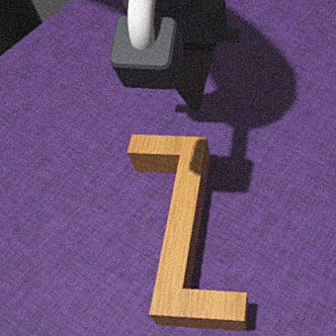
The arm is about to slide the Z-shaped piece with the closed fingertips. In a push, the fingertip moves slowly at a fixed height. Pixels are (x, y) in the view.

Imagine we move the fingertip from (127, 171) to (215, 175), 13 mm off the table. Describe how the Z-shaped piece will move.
It slides, and turns clockwise by about 20° (seen from above).
